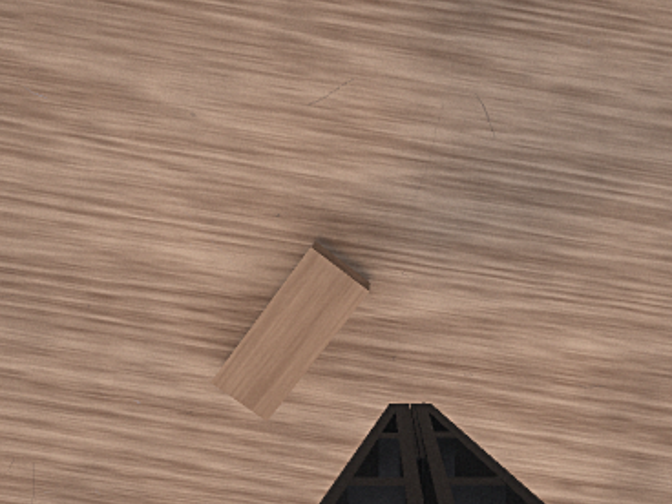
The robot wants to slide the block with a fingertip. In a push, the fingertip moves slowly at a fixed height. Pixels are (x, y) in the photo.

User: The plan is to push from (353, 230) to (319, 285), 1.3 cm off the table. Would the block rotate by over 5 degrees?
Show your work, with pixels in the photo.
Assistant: In the photo, it goes mostly down.
The center of mass is at (291, 331).
The push's line passes through the center of mass.
Pushing down, through the center of mass, slides it with almost no turn.
Answer: No
